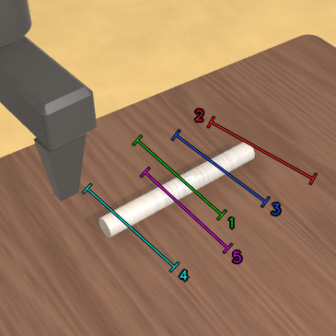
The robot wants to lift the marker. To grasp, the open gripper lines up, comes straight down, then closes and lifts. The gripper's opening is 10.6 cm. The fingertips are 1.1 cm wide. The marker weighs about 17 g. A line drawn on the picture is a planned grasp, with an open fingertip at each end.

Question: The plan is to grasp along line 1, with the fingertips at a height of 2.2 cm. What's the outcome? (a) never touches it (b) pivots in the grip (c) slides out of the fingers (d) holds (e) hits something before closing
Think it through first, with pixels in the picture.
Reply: Open fingertips: [137, 140] and [221, 214]
Way in: clear.
Between the pads: nothing. They close 0.6 cm short of it.
Answer: a
